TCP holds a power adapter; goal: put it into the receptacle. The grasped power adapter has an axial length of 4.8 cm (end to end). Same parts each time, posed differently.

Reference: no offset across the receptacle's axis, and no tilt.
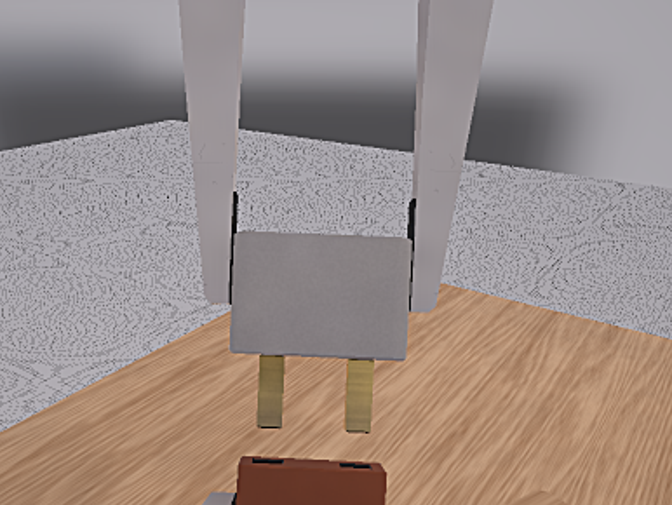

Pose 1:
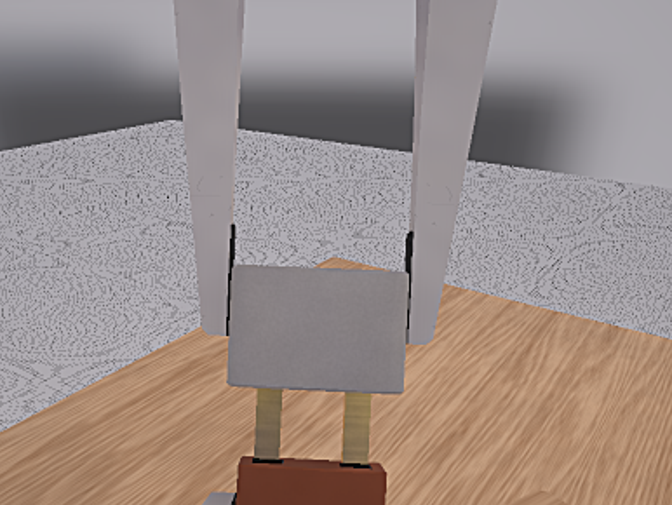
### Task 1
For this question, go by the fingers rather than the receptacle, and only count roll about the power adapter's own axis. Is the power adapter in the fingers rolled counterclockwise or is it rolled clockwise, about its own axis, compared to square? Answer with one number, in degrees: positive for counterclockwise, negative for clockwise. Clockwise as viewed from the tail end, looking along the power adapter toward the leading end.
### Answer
0.0
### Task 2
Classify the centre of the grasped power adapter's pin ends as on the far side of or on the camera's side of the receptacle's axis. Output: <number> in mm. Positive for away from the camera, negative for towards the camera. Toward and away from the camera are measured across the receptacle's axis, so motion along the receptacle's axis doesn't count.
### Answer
-0.1
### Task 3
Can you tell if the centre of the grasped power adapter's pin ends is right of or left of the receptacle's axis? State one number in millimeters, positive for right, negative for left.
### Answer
-0.3
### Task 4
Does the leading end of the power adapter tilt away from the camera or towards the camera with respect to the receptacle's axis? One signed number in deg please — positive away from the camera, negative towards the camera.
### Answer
0.0
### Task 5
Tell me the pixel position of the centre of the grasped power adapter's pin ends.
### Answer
(310, 461)
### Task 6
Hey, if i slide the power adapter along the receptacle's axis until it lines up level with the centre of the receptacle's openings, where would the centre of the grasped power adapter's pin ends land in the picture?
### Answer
(310, 463)

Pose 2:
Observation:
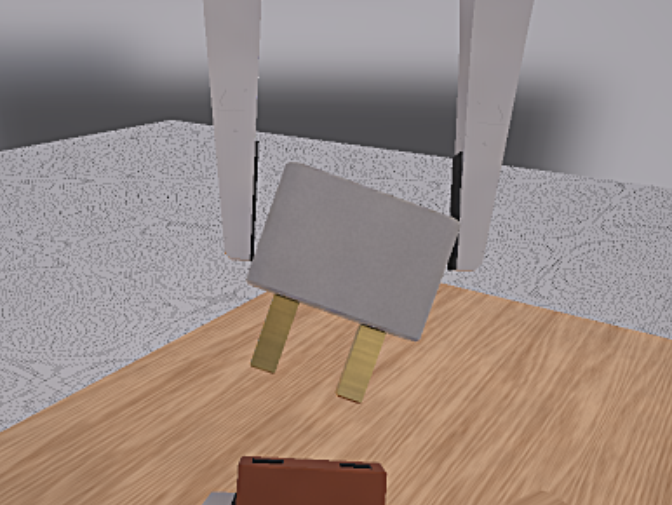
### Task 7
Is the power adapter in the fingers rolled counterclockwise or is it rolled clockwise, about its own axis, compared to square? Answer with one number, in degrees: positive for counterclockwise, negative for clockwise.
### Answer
-0.3
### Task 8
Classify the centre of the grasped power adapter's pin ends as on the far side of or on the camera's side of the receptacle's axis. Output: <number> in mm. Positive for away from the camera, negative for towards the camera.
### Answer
-5.8
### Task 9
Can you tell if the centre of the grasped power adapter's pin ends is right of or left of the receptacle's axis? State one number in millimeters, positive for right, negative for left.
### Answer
-2.6
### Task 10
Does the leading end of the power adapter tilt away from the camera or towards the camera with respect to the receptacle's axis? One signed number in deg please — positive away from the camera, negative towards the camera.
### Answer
0.2
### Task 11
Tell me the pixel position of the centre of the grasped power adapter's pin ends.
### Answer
(304, 384)
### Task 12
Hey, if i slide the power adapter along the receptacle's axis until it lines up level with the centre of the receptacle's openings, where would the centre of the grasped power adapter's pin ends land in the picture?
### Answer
(300, 467)

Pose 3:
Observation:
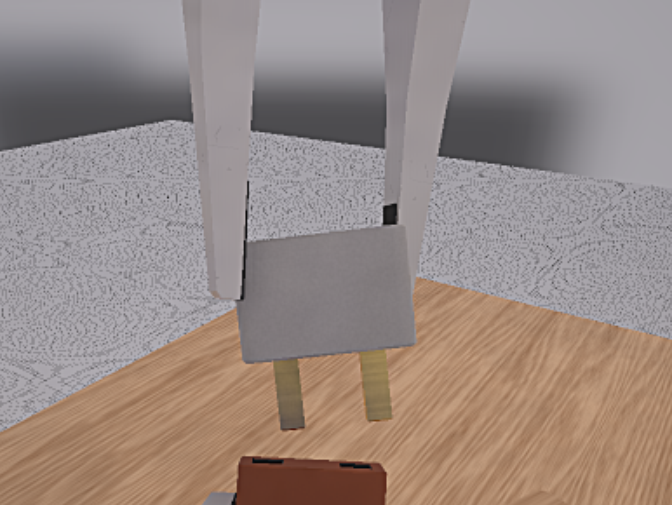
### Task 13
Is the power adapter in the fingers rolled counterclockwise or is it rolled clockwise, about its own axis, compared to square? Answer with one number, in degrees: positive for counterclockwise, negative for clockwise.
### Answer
-27.5
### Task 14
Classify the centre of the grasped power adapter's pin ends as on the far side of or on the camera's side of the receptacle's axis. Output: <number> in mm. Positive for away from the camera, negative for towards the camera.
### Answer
3.5
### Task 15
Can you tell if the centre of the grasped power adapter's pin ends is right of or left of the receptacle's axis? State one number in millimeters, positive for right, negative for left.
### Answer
5.7
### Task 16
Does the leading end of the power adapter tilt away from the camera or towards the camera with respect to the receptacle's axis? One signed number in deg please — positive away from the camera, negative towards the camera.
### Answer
3.5
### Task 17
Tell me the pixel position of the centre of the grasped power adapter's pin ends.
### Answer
(336, 424)
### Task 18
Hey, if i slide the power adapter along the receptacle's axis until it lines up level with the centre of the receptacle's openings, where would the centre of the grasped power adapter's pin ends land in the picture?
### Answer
(334, 462)
